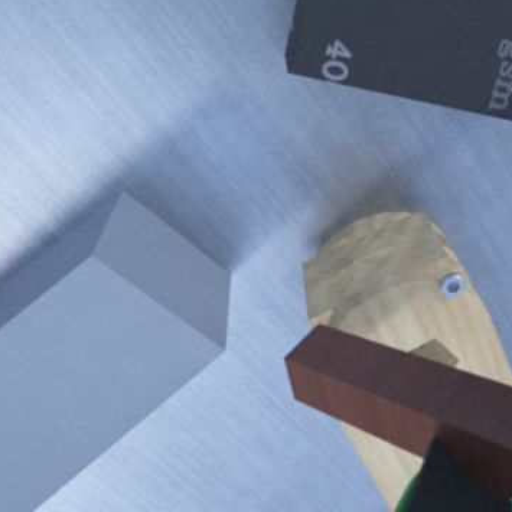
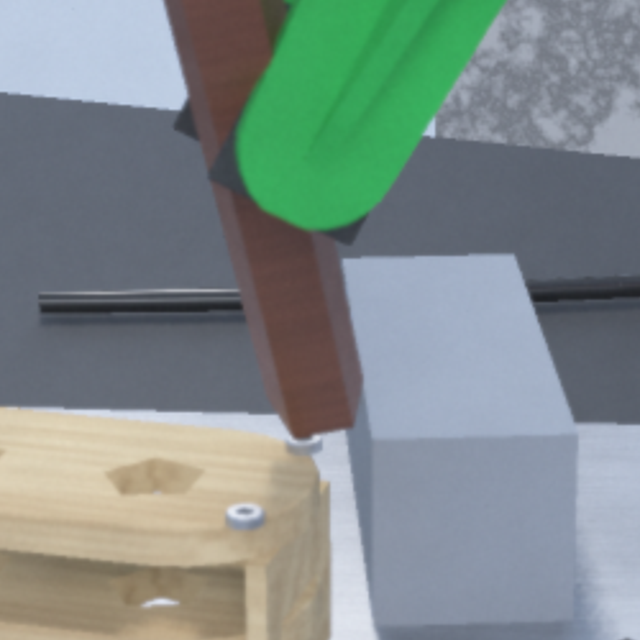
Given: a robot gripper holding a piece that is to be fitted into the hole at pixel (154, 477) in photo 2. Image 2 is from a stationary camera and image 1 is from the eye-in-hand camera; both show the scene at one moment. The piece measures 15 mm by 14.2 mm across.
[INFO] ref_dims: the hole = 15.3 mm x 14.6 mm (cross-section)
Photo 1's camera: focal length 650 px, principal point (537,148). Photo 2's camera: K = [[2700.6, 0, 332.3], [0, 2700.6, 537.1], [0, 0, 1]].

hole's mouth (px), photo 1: (426,367)
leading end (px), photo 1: (316,362)
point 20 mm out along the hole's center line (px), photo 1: (447,427)
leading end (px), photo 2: (317,400)
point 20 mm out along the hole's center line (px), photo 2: (149,349)
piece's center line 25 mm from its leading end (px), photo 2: (293,297)
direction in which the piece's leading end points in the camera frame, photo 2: [0.13, 0.55, 0.83]
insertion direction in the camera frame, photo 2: [0.01, 0.92, 0.40]
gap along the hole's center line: 7.2 mm
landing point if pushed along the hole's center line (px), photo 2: (318,445)
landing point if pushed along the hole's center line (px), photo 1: (313,341)
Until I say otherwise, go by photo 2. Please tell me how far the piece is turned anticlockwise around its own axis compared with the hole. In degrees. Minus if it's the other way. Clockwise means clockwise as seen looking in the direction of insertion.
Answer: 4
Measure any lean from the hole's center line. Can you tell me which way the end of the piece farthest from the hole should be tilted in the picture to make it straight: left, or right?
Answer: Right
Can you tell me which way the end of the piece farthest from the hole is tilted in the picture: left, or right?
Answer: Left
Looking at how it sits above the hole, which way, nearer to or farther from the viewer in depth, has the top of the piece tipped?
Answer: Toward the viewer
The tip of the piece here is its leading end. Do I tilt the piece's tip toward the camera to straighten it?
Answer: Yes.
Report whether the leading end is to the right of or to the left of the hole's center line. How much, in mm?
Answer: 24.7 mm right
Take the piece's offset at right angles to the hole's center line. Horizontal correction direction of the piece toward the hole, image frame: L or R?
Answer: L
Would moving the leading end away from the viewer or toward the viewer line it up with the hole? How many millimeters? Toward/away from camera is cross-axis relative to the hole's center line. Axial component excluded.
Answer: 11.3 mm toward
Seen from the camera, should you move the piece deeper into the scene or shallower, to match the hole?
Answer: Shallower
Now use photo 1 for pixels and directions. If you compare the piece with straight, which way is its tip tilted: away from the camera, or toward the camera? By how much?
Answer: Away from the camera, 8 degrees
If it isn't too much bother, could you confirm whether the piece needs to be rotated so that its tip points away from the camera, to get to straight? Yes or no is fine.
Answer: No
